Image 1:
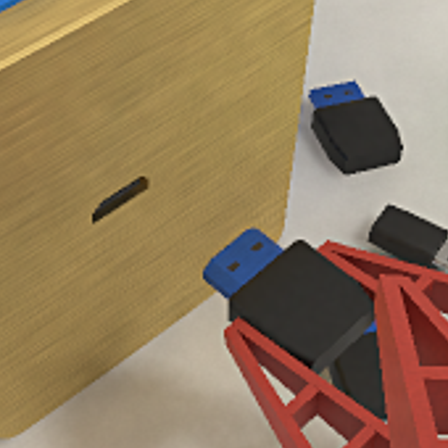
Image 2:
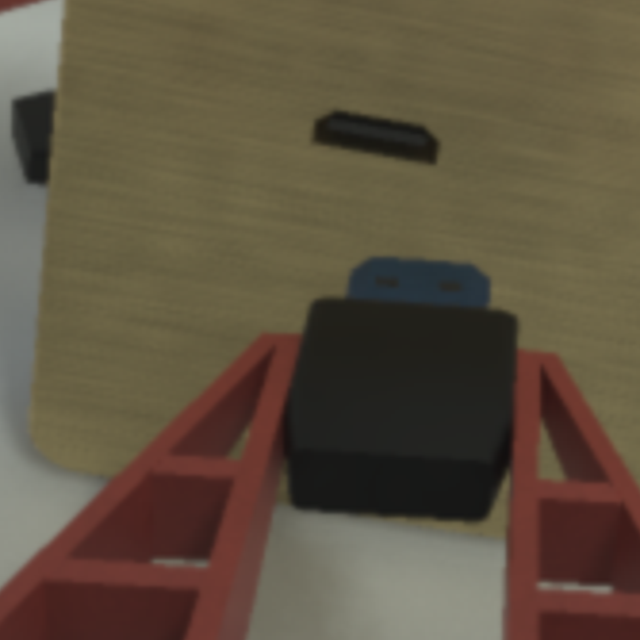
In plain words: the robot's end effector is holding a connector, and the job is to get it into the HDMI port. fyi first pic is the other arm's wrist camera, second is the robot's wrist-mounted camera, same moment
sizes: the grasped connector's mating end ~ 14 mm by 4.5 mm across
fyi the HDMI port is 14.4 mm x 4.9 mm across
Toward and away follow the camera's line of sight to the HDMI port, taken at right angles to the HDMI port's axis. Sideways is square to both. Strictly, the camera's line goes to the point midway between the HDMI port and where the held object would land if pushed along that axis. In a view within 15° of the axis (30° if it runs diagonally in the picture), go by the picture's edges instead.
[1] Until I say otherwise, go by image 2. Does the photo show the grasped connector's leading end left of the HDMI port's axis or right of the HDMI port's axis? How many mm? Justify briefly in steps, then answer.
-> Tip at (421, 276), HDMI port at (376, 136)
Gap along the axis ≈ 22.1 mm
Pushed straight in, it lands at (437, 160)
Its miss has a component of 64.3 px right
Scale that way ≈ 8.89 px/mm
Offset = 64.3 / 8.89 = 7.2 mm
Answer: right, 7.2 mm
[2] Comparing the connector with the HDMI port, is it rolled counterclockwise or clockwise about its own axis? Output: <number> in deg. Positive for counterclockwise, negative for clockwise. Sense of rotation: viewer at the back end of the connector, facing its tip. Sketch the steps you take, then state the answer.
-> Across its tip, its midline runs from (351, 271) to (491, 281)
Matched to the HDMI port, that would run from (352, 264) to (490, 288)
So it's rolled about 7° counterclockwise
Answer: 7
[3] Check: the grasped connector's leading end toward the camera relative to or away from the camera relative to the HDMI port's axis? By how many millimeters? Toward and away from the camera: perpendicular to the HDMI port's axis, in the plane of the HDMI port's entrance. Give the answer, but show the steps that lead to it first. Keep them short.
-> Image 2: tip at (421, 276), HDMI port at (376, 136)
Image 1: tip at (229, 250), HDMI port at (121, 197)
Let g be the gap along the axis, d the offset away from image 2's camera, and s the offset to the right in image 2
s ≈ 7.2 mm
In image 2 it looks 12.8 mm out along the axis: 0.52 g + 0.86 d - 0.03 s = 12.8
In image 1 it looks 21.7 mm out along the axis: 0.86 g + 0.44 d + 0.25 s = 21.7
Solving: g = 22.3 mm, d = 1.7 mm
Answer: away, 1.7 mm
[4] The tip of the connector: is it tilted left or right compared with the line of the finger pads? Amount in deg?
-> 0 degrees
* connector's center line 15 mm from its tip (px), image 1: (287, 297)
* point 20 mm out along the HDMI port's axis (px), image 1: (193, 257)
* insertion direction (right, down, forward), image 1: [-0.71, -0.46, 0.54]
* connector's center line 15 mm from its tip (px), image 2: (407, 376)
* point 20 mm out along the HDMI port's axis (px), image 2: (354, 237)
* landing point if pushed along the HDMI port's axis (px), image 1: (149, 185)
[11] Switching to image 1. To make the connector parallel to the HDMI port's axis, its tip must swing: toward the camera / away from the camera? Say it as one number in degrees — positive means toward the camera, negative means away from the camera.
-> -1
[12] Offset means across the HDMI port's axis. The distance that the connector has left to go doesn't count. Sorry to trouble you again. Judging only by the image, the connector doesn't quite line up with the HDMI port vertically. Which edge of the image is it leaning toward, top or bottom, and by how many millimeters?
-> Top, 5.3 mm
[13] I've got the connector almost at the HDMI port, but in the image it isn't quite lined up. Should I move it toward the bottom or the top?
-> bottom
